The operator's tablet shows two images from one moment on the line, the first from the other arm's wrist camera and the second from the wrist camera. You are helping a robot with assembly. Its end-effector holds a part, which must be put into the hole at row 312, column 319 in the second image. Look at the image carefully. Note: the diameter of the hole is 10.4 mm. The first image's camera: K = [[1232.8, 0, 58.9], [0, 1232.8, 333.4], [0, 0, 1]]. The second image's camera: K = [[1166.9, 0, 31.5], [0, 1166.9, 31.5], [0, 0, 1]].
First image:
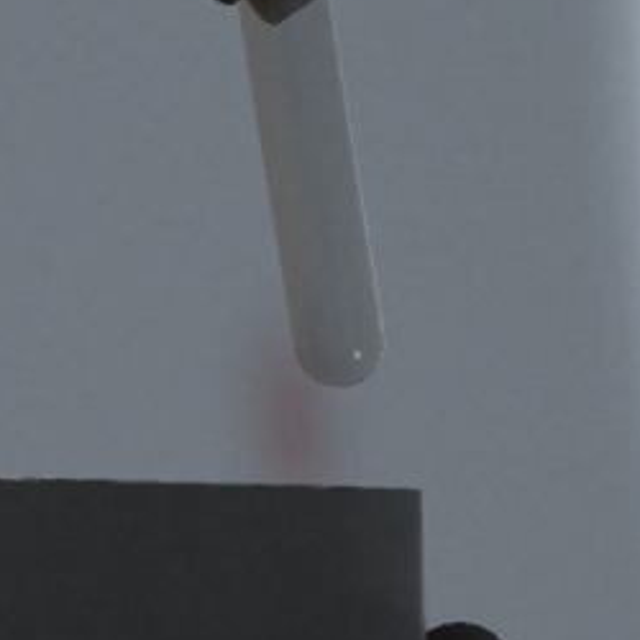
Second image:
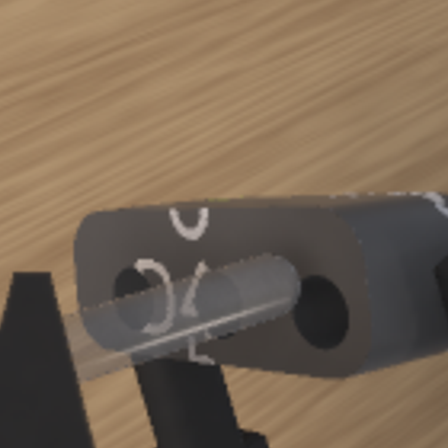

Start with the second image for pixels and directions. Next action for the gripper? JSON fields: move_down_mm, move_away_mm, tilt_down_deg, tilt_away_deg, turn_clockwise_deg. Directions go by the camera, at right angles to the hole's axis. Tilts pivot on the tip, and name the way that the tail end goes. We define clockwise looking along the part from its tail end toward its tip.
{"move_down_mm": 5.2, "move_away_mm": 5.1, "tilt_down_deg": -6, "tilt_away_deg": -12, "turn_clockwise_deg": 0}
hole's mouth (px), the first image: (314, 486)
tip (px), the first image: (346, 385)
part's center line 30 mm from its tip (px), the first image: (293, 62)
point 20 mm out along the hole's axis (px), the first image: (314, 258)
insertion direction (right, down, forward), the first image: [-0.03, 0.99, -0.11]
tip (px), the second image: (293, 277)
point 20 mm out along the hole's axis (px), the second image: (218, 332)
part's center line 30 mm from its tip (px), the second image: (101, 339)
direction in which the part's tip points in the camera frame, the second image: [0.89, -0.16, 0.43]
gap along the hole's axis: 9.2 mm
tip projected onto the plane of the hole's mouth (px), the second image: (337, 270)
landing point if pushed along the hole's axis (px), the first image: (346, 486)

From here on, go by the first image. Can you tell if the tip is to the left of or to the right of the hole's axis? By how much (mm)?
right, 2.8 mm

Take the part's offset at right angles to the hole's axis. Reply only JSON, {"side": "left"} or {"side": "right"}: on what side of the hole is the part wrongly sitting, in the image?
{"side": "right"}
